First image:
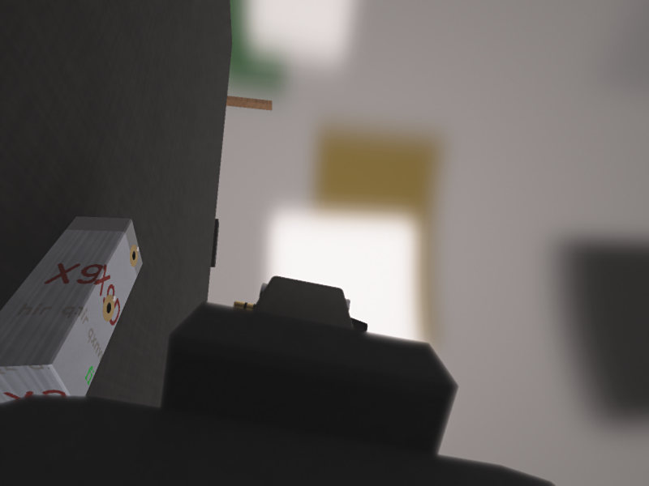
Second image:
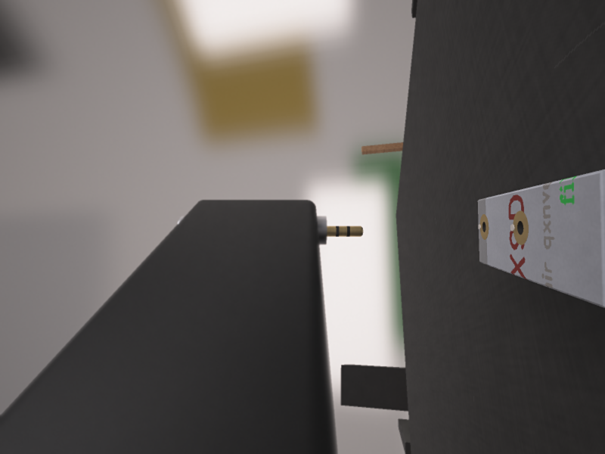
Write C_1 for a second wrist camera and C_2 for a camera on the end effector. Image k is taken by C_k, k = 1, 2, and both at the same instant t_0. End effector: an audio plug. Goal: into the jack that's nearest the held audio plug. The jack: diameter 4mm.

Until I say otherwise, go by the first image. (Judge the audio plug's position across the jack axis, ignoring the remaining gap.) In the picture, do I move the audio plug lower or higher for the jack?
Move it lower in the picture.
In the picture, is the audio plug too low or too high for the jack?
It's too high in the picture.
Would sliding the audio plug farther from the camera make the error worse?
Yes
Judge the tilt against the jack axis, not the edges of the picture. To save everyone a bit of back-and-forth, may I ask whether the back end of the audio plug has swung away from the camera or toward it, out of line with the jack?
Toward
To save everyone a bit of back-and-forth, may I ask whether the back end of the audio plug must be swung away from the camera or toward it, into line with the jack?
Away
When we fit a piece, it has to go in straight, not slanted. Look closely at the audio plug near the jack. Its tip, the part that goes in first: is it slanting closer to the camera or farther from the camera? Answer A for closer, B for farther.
B
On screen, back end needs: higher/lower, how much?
Higher, 11°
